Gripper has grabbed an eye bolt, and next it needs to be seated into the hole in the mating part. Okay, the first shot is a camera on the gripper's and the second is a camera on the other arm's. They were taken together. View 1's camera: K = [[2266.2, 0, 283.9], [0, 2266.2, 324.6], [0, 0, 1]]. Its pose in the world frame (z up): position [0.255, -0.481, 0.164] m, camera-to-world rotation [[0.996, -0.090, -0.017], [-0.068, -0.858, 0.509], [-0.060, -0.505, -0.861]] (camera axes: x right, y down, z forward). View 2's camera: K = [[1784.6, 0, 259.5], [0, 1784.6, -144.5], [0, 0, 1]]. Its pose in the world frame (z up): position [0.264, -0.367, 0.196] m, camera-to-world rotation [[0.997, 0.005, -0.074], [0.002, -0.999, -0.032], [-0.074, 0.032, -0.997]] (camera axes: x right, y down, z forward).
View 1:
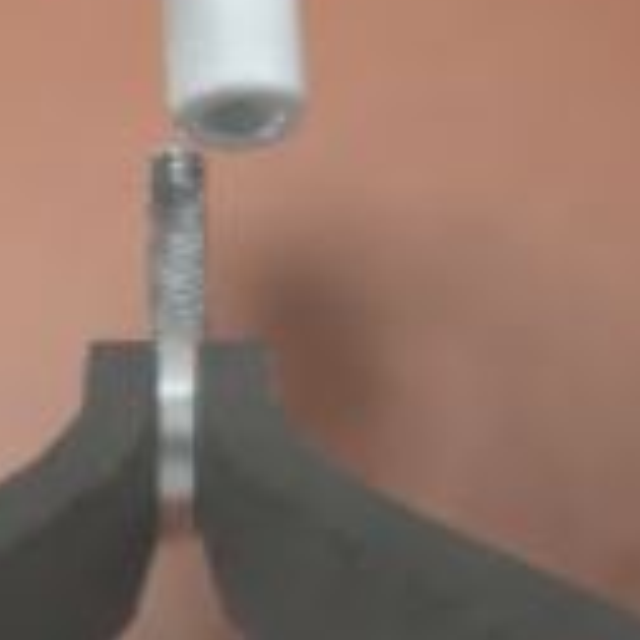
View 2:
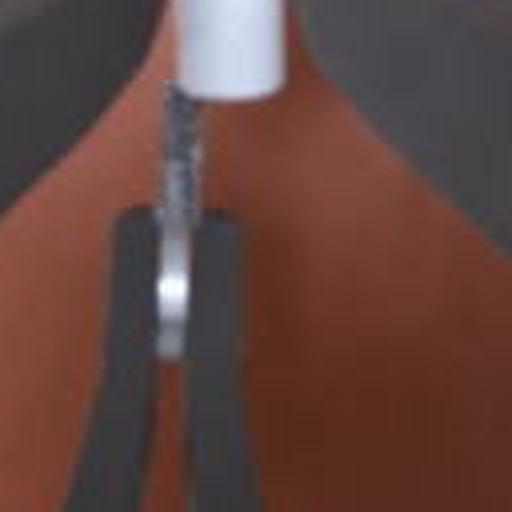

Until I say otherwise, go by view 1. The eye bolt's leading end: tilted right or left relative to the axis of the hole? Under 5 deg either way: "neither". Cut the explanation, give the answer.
neither
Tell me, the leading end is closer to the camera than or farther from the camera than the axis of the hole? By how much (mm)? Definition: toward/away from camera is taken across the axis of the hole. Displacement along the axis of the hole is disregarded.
farther, 4.4 mm
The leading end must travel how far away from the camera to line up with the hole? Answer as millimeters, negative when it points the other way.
-4.4
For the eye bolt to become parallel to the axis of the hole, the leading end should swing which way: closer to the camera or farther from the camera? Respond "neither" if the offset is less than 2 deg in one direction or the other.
neither
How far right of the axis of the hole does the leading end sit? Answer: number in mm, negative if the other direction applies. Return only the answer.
-4.4
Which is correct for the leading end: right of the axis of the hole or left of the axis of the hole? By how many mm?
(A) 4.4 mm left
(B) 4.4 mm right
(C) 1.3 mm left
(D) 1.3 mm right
A
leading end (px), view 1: (176, 159)
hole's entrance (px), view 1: (239, 120)
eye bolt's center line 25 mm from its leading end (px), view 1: (179, 505)
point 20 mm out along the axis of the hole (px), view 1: (260, 396)
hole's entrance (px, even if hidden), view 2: (230, 85)
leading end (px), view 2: (183, 75)
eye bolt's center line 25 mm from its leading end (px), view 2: (173, 337)
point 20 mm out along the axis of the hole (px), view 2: (232, 303)
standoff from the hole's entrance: 0.2 mm
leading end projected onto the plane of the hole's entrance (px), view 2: (183, 72)
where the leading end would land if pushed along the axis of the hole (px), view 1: (176, 156)
